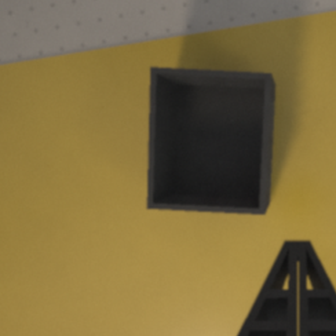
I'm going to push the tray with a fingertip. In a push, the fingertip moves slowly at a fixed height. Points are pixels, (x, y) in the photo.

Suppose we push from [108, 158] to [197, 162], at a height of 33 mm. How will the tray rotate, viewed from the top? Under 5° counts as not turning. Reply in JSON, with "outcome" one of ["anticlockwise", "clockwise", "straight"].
{"outcome": "anticlockwise"}

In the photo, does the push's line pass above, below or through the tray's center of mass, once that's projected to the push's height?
Below it

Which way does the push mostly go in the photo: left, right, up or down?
right
